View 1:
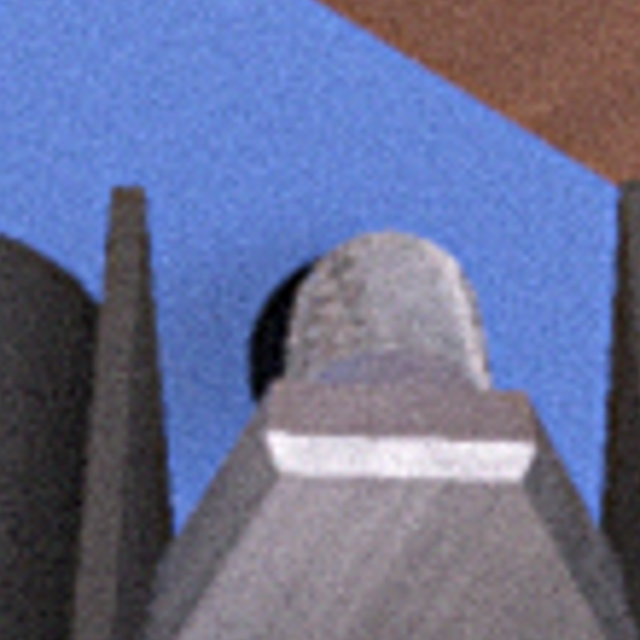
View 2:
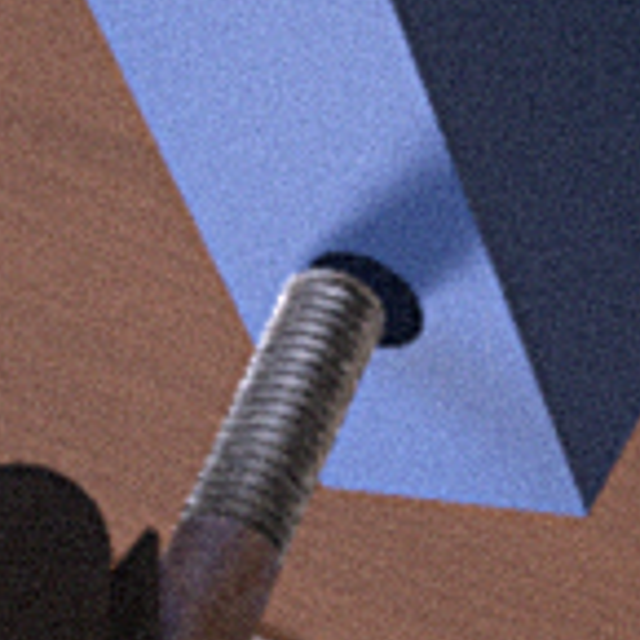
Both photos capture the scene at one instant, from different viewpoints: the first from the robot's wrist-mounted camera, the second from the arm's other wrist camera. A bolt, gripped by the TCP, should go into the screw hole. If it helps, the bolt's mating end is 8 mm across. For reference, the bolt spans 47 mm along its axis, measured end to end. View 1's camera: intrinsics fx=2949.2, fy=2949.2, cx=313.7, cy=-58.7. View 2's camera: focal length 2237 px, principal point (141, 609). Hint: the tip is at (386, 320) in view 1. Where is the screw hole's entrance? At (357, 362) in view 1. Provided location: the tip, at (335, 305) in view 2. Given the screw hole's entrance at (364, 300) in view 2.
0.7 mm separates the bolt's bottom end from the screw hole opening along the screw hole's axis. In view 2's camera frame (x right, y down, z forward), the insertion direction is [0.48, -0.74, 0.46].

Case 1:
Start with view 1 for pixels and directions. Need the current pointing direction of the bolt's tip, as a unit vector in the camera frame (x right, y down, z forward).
[0.02, -0.07, 1.00]
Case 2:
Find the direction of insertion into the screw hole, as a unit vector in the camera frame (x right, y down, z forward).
[-0.09, 0.03, 1.00]
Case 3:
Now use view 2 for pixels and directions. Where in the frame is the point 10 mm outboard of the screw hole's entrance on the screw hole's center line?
(302, 396)
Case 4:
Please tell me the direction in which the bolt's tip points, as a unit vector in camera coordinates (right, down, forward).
[0.35, -0.78, 0.52]
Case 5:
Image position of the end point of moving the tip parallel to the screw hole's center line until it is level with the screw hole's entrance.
(339, 298)
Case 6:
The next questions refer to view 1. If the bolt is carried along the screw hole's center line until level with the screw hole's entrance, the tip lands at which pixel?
(385, 318)
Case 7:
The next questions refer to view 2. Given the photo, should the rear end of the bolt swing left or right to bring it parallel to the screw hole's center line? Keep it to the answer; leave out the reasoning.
left
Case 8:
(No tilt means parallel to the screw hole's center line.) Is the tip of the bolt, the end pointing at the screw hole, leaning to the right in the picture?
No
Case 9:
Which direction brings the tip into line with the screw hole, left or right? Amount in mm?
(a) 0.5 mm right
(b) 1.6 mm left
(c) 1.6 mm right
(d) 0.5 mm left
c
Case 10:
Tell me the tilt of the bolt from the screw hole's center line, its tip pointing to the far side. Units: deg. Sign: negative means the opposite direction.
4.0
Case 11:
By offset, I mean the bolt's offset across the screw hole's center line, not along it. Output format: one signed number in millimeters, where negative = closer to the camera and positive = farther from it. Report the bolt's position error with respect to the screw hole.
1.5
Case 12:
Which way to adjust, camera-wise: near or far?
Near.
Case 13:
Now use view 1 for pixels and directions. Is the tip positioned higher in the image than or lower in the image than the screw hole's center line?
higher
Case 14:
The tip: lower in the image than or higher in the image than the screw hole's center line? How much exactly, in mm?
higher, 1.8 mm
